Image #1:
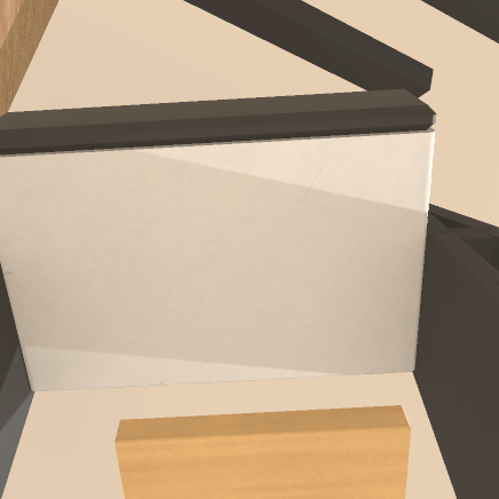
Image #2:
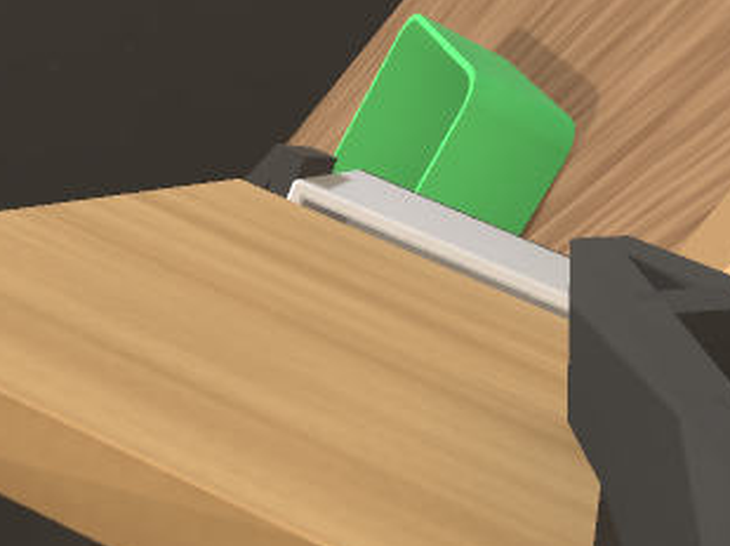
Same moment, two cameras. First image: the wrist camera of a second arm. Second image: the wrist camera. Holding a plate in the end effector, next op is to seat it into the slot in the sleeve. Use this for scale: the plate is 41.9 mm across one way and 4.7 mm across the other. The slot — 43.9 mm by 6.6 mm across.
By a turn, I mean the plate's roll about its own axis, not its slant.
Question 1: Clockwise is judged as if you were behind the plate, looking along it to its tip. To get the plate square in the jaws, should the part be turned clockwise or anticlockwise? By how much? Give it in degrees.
Anticlockwise, 26 degrees
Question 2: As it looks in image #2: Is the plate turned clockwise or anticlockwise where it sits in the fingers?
Clockwise
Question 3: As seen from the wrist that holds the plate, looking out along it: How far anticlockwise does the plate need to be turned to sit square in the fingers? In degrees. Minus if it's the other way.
+26
